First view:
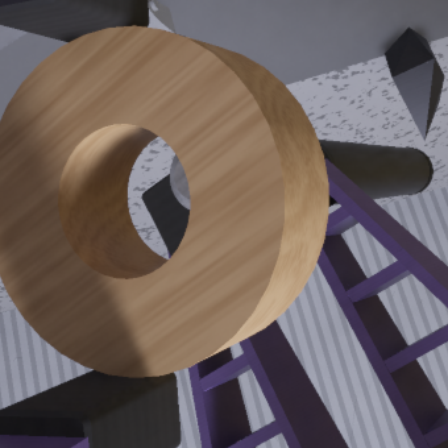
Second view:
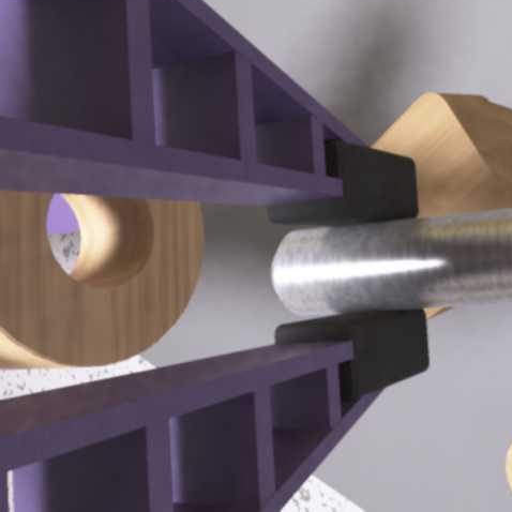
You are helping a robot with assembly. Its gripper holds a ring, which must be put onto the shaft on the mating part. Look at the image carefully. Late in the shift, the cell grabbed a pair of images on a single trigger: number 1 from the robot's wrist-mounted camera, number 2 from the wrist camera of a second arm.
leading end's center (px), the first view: (185, 196)
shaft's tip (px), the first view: (196, 175)
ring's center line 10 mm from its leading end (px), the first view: (142, 199)
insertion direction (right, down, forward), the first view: [0.40, 0.01, 0.92]
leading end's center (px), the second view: (105, 228)
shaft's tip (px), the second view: (289, 273)
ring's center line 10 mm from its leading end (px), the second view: (50, 234)
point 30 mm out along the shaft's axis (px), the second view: (122, 286)
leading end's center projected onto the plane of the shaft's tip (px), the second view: (247, 212)
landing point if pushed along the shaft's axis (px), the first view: (261, 190)
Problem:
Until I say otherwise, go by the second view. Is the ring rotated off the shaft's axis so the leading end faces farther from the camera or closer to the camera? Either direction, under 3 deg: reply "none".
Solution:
none
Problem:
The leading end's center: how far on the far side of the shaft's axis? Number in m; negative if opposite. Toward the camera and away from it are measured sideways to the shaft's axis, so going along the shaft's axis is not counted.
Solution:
-0.0074
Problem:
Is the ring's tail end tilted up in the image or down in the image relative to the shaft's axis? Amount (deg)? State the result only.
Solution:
0 deg
